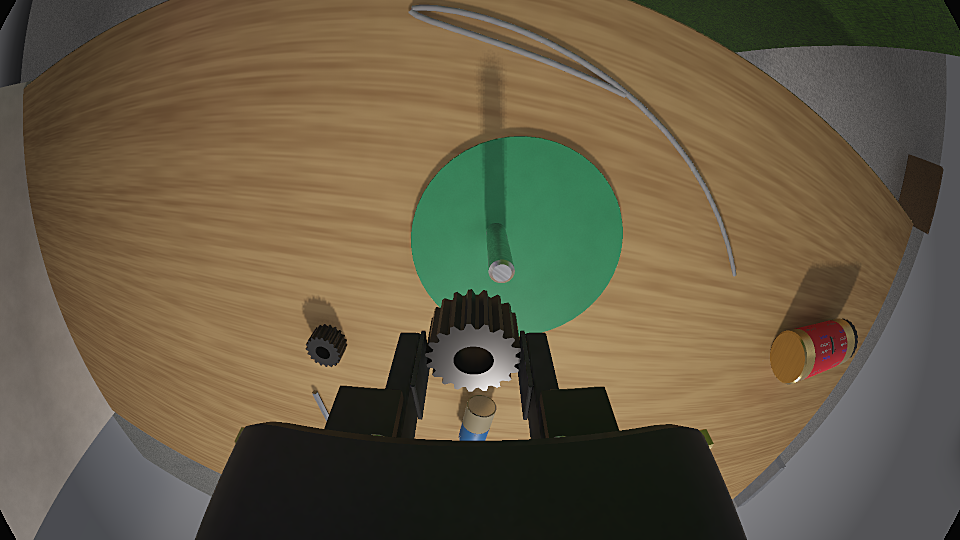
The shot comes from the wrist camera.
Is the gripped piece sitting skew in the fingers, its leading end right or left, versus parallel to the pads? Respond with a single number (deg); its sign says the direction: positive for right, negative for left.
0

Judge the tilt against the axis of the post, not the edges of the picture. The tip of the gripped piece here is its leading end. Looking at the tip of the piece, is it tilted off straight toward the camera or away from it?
Toward

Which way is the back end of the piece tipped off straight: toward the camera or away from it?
The back end is tipped away from the camera.

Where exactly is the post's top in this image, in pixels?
(501, 273)

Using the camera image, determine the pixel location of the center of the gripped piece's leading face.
(474, 324)

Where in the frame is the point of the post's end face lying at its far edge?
(502, 281)

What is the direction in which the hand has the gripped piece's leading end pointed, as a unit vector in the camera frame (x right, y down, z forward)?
[0.00, -0.50, 0.87]

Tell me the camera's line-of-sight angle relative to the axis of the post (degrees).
27 deg

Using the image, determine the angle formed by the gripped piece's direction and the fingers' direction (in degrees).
0 deg

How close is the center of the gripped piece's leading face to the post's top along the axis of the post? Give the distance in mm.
43.2 mm

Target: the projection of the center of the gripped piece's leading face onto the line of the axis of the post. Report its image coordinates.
(509, 325)

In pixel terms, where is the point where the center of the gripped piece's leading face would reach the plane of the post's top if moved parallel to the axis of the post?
(475, 272)

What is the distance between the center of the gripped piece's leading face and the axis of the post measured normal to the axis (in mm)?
12.7 mm
